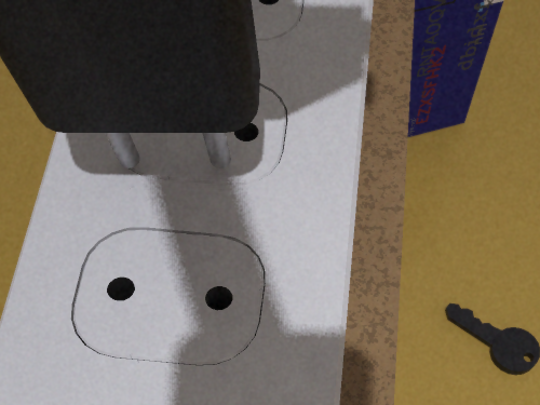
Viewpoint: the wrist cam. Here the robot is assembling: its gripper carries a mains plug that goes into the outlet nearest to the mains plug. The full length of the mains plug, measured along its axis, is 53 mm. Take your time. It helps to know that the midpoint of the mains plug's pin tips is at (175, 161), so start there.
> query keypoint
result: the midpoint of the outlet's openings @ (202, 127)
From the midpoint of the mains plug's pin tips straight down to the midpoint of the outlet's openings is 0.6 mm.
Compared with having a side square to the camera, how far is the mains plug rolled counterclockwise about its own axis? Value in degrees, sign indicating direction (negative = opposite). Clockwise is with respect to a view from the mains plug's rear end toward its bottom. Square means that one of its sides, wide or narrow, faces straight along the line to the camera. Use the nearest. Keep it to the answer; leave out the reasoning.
-20
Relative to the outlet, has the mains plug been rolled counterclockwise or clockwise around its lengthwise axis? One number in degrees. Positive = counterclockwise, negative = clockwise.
5
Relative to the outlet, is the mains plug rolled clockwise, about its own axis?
no
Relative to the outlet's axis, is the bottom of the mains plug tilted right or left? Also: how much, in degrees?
3° right
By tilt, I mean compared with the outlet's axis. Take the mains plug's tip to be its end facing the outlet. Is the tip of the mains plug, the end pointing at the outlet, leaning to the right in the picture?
Yes
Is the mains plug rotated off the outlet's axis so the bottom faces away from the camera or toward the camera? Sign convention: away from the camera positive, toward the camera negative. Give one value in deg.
2
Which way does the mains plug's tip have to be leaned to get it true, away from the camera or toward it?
Toward
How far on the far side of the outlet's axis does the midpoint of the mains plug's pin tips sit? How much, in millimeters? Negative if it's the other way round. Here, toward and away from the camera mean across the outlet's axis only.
-8.1
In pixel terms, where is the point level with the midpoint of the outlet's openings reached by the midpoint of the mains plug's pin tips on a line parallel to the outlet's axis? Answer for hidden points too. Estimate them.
(176, 163)
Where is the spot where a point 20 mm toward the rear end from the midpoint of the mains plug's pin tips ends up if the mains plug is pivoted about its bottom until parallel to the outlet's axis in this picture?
(152, 79)
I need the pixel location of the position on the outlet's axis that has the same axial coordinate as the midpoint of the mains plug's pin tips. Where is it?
(202, 125)
